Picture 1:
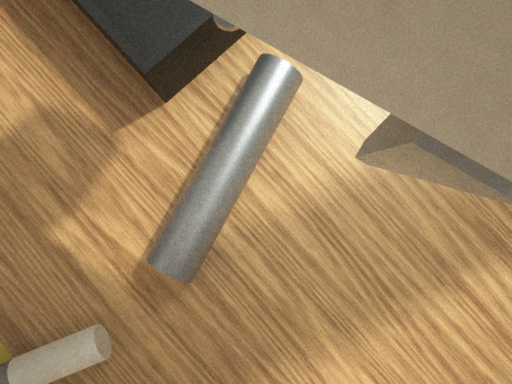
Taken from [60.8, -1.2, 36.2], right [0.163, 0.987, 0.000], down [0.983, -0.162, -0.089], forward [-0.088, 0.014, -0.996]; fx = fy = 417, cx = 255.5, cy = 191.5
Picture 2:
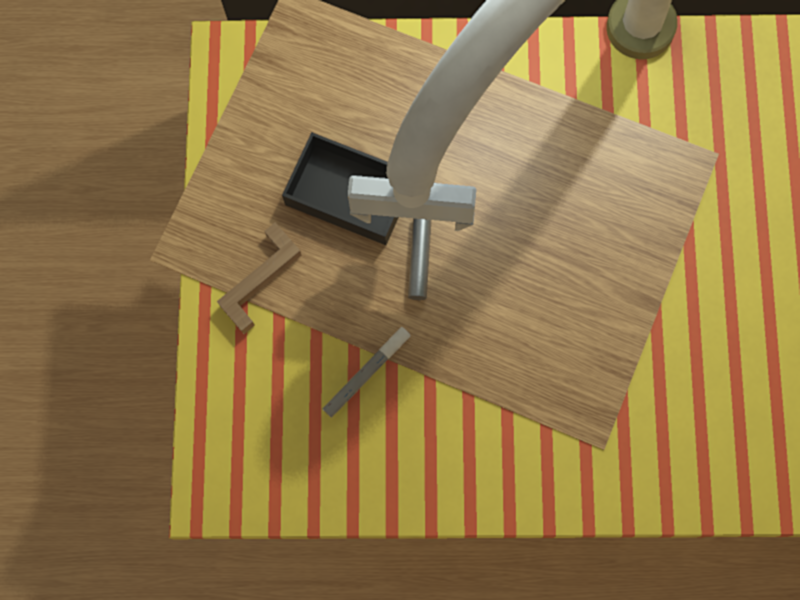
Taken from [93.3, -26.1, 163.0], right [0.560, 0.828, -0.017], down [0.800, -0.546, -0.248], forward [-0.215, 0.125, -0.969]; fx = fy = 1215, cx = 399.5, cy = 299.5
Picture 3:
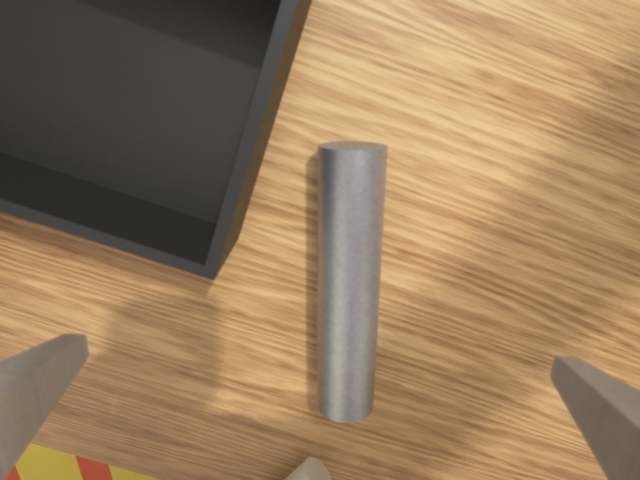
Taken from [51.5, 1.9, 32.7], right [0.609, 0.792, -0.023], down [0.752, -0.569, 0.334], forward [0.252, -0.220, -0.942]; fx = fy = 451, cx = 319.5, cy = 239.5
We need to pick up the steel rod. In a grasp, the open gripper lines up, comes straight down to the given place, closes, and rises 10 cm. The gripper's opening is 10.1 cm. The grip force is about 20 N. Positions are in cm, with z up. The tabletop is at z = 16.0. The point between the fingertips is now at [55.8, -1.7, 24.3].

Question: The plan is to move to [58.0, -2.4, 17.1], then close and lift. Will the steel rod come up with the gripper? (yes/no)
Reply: yes

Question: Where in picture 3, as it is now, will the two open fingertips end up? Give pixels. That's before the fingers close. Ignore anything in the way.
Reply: [213, 290] and [476, 301]

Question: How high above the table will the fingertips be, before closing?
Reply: 1.1 cm

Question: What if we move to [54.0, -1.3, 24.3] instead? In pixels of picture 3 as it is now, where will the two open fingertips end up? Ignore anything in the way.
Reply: [38, 275] and [528, 297]

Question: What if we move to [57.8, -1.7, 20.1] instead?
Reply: [201, 314] and [520, 329]
